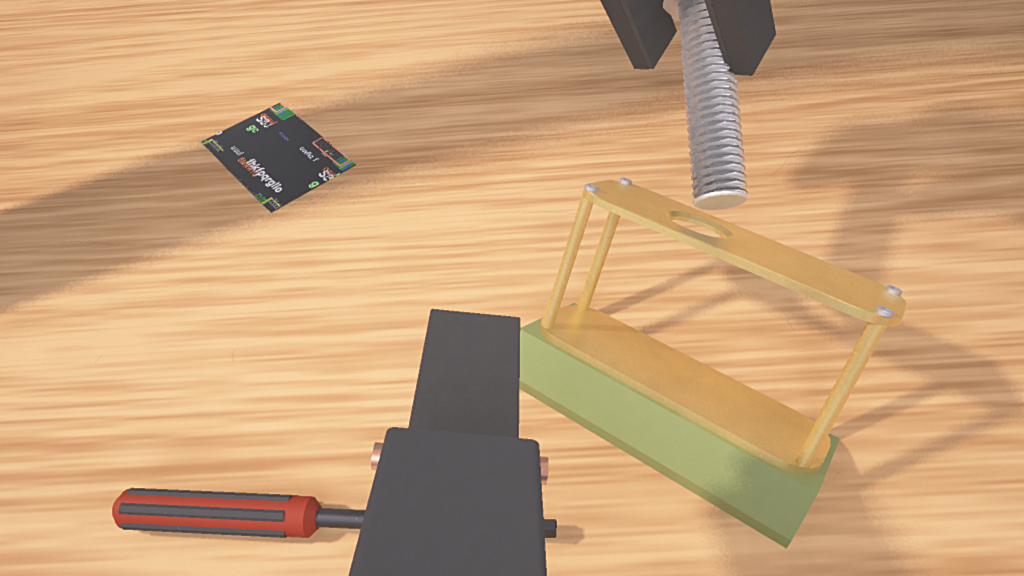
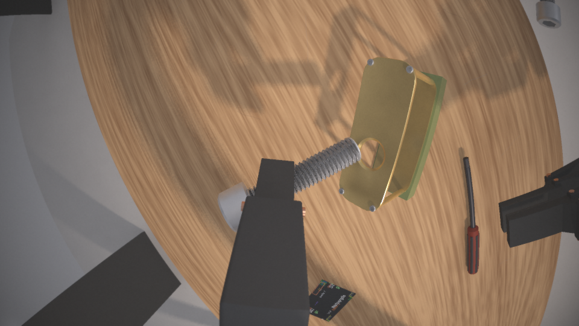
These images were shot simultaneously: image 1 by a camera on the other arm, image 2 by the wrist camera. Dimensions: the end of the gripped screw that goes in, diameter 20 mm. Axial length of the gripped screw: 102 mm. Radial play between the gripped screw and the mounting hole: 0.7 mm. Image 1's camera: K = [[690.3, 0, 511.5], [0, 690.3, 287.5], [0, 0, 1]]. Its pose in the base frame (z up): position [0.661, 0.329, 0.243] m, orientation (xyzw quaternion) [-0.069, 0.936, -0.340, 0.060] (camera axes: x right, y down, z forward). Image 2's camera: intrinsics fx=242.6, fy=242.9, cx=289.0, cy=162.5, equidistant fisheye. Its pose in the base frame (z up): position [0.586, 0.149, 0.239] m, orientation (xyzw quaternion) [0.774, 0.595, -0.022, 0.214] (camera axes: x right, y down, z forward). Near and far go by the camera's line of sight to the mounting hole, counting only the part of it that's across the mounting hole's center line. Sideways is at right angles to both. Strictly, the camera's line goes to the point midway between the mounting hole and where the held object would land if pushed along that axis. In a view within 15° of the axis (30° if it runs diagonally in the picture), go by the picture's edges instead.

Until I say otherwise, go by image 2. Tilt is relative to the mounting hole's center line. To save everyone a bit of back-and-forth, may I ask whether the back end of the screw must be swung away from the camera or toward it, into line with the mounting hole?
Toward
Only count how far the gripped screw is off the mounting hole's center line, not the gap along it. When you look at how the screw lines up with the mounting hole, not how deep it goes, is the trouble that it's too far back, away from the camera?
Yes
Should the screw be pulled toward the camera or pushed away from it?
pulled
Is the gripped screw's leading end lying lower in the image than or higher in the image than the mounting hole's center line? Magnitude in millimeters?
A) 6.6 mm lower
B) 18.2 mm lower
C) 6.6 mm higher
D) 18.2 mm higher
C
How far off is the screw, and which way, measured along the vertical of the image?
6.6 mm toward the top
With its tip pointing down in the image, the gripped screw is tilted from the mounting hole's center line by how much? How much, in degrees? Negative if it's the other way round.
-16
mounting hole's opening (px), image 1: (699, 224)
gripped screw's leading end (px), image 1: (720, 202)
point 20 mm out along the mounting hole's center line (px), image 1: (720, 171)
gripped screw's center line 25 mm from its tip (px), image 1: (715, 138)
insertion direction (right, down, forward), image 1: [-0.26, 0.88, 0.39]
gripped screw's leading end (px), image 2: (354, 148)
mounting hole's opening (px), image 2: (370, 154)
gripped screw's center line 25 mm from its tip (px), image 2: (325, 164)
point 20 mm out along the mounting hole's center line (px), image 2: (356, 157)
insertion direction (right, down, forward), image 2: [0.74, -0.13, 0.65]
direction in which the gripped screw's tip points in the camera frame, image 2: [0.89, -0.45, 0.11]
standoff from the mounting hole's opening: 7.9 mm
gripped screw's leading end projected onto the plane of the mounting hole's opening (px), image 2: (359, 147)
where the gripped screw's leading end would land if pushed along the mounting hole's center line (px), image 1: (712, 222)
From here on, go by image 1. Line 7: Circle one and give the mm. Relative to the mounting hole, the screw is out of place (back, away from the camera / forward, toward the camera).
Back, away from the camera, 9.6 mm
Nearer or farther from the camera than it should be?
farther
